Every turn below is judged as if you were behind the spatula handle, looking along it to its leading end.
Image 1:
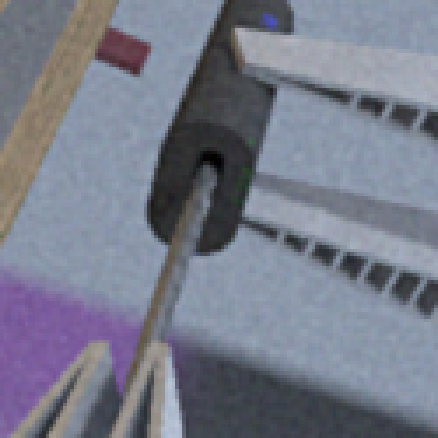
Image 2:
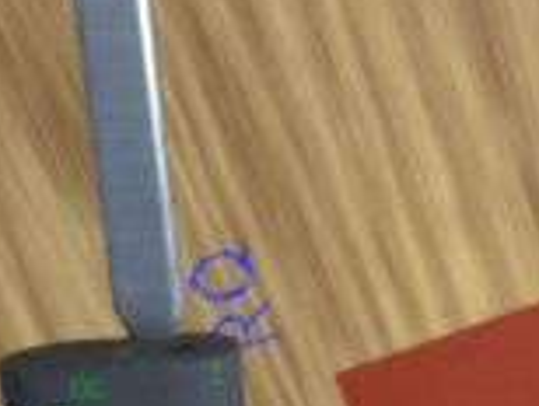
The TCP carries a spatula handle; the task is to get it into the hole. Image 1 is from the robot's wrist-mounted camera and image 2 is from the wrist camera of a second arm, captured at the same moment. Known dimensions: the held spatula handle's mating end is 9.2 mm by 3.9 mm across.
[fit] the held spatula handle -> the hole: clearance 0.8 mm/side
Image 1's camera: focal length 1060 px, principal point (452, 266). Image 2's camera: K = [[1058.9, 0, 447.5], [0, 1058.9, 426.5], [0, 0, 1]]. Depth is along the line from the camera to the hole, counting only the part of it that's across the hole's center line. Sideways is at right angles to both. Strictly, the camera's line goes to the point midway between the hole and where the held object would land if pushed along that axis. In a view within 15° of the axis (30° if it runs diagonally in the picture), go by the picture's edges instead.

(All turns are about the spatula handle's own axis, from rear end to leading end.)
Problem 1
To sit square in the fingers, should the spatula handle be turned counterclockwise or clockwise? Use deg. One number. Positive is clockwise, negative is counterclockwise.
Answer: -19
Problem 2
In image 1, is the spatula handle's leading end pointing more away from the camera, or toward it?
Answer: away
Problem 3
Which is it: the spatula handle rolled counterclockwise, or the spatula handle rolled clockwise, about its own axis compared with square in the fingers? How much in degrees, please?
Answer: clockwise, 19 degrees
